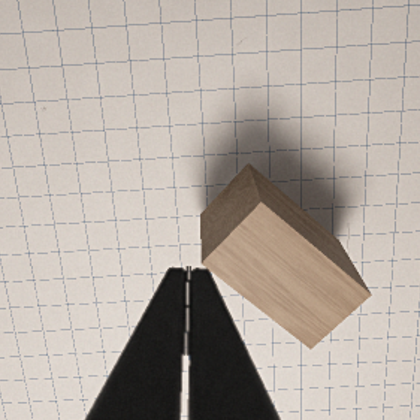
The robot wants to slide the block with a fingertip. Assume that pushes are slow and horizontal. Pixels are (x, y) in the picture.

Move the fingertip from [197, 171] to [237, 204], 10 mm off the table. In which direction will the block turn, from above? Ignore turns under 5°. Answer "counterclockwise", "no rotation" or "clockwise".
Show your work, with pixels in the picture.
In the picture, it goes mostly right.
The center of mass is at [277, 250]. Projected to the push's height, it's at [272, 234].
The push's line passes through the center of mass.
Pushing right, through the center of mass, slides it with almost no turn.
Answer: no rotation
